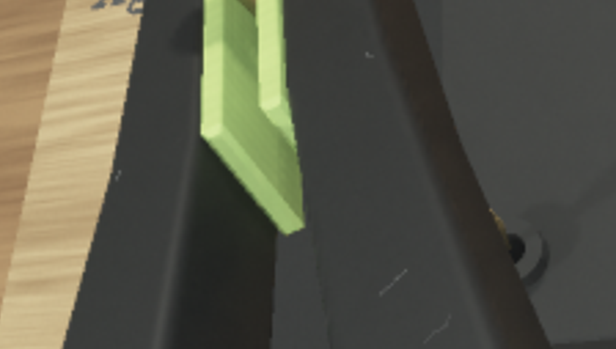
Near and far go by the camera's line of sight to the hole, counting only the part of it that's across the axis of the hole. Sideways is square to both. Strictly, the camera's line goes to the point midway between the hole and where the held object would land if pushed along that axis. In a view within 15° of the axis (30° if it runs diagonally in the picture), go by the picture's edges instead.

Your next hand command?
It's lined up and straight, so push it straight in.
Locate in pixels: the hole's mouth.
(508, 249)
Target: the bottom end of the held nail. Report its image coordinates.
(508, 248)
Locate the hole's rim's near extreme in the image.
(519, 260)
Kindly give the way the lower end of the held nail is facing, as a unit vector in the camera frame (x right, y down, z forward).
[0.56, 0.56, 0.61]
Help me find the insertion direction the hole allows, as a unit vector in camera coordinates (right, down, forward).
[0.57, 0.56, 0.60]
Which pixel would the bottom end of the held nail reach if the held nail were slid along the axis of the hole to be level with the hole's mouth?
(508, 249)
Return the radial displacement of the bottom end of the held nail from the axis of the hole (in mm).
0.0 mm
